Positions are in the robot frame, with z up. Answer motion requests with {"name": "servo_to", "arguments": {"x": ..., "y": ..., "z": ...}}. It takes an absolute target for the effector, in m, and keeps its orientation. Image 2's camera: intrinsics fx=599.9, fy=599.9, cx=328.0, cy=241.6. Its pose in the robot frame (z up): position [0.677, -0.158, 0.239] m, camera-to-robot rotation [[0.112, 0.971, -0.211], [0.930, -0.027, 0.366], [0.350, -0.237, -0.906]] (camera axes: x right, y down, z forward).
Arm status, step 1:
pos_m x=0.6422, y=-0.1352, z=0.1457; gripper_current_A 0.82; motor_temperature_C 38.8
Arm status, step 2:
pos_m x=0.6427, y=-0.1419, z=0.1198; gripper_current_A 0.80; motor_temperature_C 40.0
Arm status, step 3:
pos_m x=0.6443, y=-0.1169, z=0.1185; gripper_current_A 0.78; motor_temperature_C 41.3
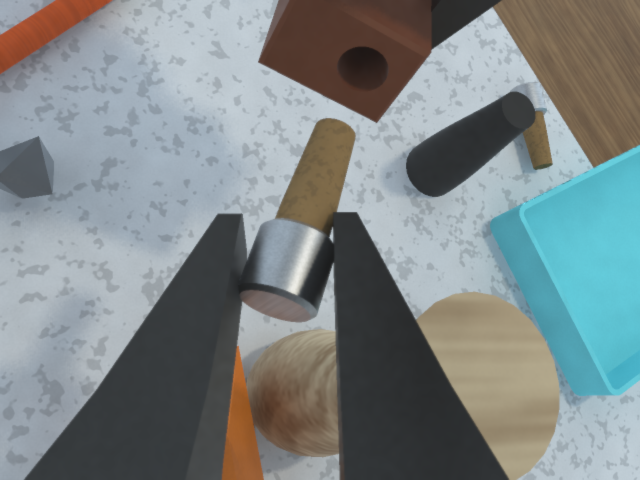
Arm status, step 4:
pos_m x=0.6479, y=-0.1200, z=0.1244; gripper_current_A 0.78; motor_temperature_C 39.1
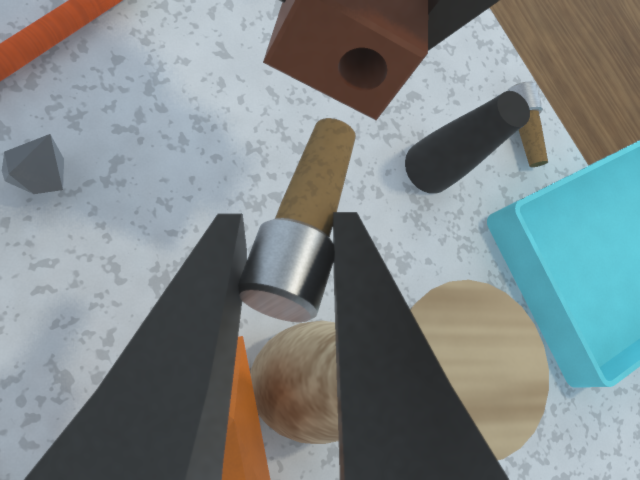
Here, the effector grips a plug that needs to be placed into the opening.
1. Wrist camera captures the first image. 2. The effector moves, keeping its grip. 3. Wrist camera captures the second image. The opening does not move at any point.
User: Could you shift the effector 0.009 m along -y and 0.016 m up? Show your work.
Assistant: Now at x=0.6479, y=-0.1200, z=0.1244
Move by x=0.0000, y=-0.0090, z=0.0160
x: 0.6479 + 0.0000 = 0.6479
y: -0.1200 - 0.0090 = -0.1290
z: 0.1244 + 0.0160 = 0.1404
Answer: {"name": "servo_to", "arguments": {"x": 0.6479, "y": -0.1290, "z": 0.1404}}
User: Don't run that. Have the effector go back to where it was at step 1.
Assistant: {"name": "servo_to", "arguments": {"x": 0.6422, "y": -0.1352, "z": 0.1457}}
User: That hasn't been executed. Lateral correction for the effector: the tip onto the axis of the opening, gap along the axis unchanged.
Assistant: {"name": "servo_to", "arguments": {"x": 0.6496, "y": -0.1159, "z": 0.1245}}
